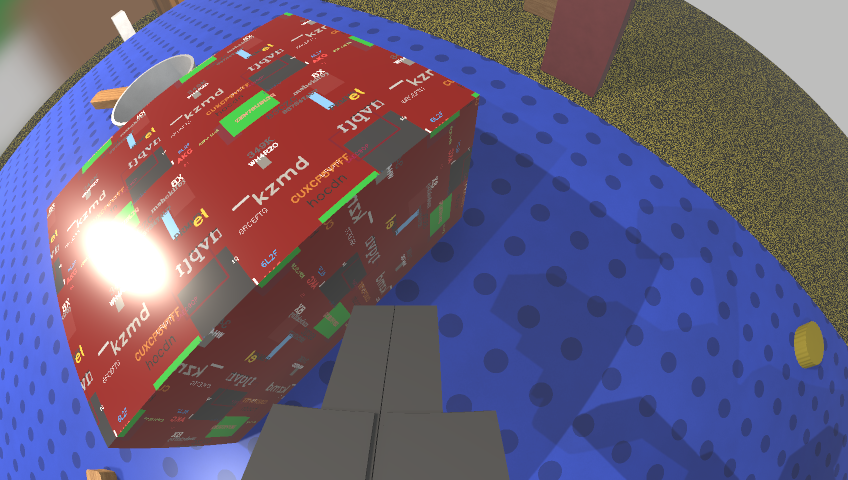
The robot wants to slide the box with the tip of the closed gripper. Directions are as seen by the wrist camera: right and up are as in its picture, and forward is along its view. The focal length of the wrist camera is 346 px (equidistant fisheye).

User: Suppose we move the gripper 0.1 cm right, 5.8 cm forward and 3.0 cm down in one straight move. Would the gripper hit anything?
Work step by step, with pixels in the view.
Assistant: Path of the gripper's tip: [396, 330] to [408, 357]
Height above the table: 8.1 cm to 1.6 cm
Nothing is in the way.
Answer: No.
